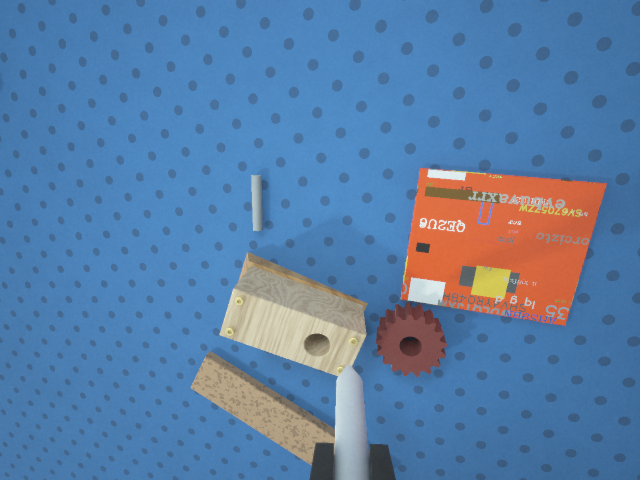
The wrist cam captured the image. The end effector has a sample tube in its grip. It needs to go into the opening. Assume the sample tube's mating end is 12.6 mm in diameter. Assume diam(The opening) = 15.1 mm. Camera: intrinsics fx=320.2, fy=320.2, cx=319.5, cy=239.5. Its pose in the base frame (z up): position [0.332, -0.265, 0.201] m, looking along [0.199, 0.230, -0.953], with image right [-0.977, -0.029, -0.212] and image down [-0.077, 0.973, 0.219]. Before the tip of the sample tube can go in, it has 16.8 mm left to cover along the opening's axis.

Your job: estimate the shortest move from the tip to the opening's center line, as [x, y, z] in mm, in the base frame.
[17.5, -0.4, 2.6]
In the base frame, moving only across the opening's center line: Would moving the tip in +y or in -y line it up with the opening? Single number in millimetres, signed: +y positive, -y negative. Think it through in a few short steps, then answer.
Move right ≈ -17.7 mm, along [-0.99, 0.00, -0.15]
Move away from the camera ≈ -0.3 mm, along [0.01, 1.00, -0.05]
y: -17.7 × 0.0 + -0.3 × 1.0 = -0.3 mm
So: -0.3
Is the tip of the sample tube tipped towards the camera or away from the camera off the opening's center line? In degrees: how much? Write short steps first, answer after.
If it were straight, the sample tube would be seen about 38° from end-on
It's seen about 38° from end-on
Its tail end leans 38 - 38 = 0°
So: 0 degrees
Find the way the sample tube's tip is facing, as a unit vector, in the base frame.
[0.15, -0.05, -0.99]
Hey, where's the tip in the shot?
(348, 367)
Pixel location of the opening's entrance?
(317, 345)
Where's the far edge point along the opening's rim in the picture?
(317, 356)
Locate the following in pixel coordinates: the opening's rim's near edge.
(317, 333)
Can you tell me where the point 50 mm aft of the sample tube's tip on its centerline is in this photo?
(351, 456)
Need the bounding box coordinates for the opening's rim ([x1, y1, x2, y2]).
[304, 333, 330, 356]
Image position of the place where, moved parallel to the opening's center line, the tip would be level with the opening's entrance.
(348, 348)
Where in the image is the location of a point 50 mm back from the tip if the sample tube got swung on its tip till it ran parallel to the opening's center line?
(351, 456)
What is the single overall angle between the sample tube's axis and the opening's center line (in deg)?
0 degrees
